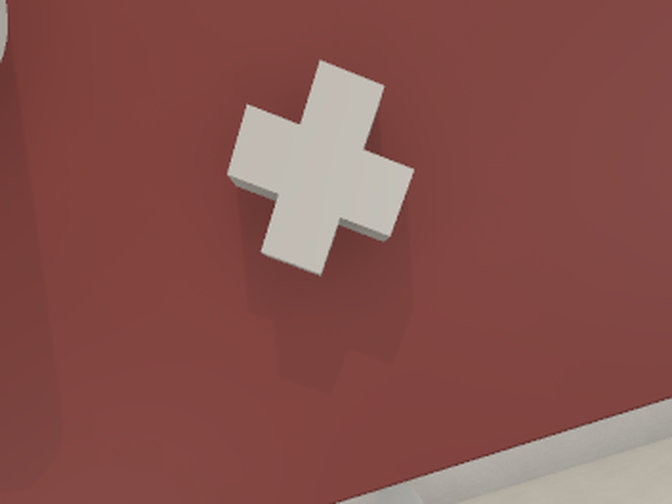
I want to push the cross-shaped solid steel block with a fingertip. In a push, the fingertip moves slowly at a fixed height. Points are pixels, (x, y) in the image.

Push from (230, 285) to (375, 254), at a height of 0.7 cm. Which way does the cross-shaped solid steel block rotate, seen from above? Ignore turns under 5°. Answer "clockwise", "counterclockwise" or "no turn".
counterclockwise
